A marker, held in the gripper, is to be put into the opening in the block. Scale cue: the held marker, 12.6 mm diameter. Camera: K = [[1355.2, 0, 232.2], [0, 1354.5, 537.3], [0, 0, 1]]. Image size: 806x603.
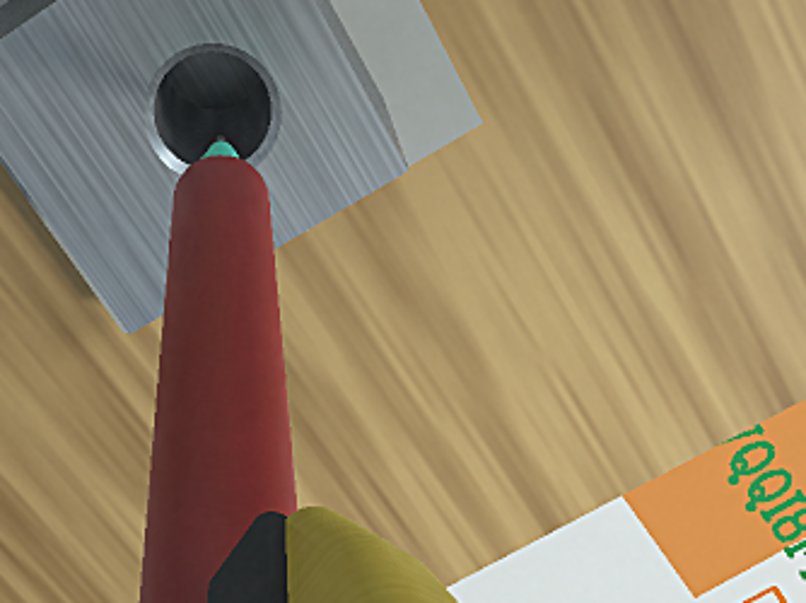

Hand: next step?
It's lined up and straight, so slide it straight in.

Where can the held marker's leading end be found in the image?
(221, 140)

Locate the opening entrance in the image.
(212, 114)

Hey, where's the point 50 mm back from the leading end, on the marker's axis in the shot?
(221, 271)

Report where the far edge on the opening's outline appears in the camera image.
(211, 173)

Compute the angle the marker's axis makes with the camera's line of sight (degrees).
17°

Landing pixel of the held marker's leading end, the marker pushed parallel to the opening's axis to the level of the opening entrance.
(221, 120)

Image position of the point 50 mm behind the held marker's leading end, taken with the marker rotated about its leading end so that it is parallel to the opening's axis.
(219, 269)

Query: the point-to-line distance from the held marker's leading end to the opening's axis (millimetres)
2 mm
